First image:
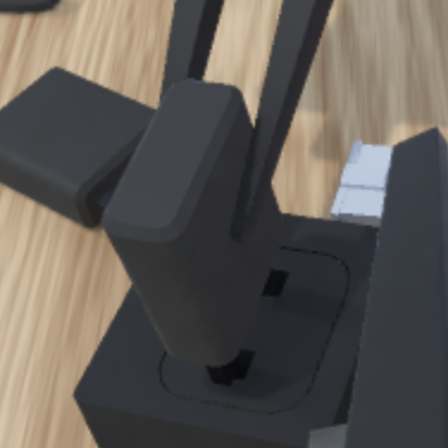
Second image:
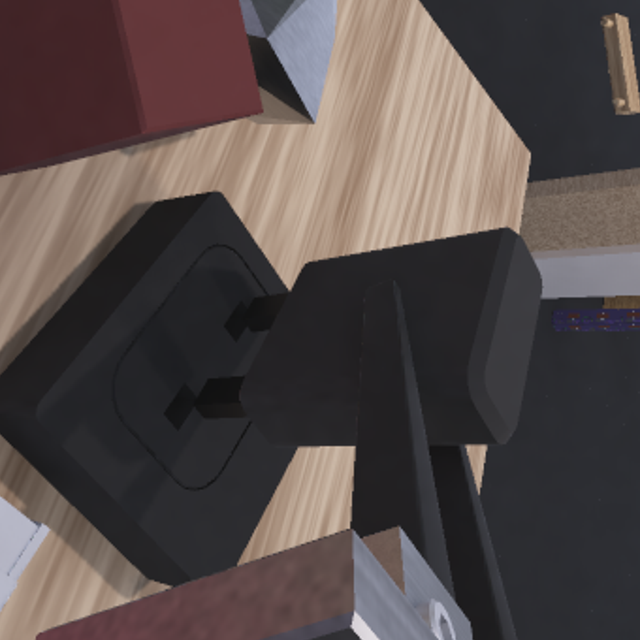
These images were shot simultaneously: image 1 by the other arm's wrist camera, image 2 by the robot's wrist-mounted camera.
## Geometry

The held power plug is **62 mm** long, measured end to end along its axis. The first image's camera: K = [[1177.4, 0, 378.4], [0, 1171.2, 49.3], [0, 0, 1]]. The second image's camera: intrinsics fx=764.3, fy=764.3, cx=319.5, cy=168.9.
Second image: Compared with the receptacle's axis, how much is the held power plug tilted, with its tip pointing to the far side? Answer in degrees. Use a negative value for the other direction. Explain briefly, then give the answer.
If it were straight, the held power plug would be seen about 44° from end-on
It's seen about 48° from end-on
Its rear end leans 48 - 44 = 4° to the far side, so its tip points to the near side
=> -4
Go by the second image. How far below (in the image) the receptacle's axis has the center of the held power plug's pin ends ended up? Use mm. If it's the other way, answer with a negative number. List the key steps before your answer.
Tip at (228, 354), receptacle at (211, 361)
Gap along the axis ≈ 1.9 mm
Pushed straight in, it lands at (222, 354)
Its miss has a component of 7.5 px toward the top of the picture
Scale that way ≈ 5.08 px/mm
Offset = 7.5 / 5.08 = 1.5 mm
=> -1.5
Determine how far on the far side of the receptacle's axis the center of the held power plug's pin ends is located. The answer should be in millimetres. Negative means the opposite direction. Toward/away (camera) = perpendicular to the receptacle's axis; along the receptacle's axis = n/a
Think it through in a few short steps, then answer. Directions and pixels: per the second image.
The second image: tip at (228, 354), receptacle at (211, 361)
The first image: tip at (245, 327), receptacle at (257, 322)
Let g be the gap along the axis, d the offset away from the second image's camera, and s the offset downward in the second image
s ≈ -1.5 mm
In the second image it looks 3.4 mm out along the axis: 0.68 g + 0.74 d = 3.4
In the first image it looks -2.8 mm across the axis (right is positive): -0.99 d - 0.11 s = -2.8
Solving: g = 1.7 mm, d = 3.0 mm
=> 3.0
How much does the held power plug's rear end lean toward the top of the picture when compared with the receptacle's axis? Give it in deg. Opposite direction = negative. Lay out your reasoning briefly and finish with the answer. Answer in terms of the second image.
Tip at (228, 354)
50 mm back along its center line: (450, 332)
If it were straight, that would be at (443, 359)
The difference has a component of 27.1 px toward the top of the picture
At about 6.22 px/mm, that's 27.1 / 6.22 = 4.4 mm
Its rear end leans asin(4.4 / 50) = 5° that way, so its tip points toward the bottom of the picture
=> 5
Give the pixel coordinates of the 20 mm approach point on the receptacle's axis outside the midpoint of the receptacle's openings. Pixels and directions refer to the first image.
(240, 263)
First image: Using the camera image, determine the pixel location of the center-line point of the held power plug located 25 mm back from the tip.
(218, 263)
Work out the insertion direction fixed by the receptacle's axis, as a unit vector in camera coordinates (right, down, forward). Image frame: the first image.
[0.11, 0.76, 0.64]
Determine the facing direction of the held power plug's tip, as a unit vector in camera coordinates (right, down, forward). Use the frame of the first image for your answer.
[0.13, 0.69, 0.71]
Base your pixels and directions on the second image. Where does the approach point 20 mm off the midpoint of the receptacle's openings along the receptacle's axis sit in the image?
(285, 363)
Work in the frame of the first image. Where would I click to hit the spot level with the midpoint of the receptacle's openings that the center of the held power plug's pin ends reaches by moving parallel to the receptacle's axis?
(246, 332)
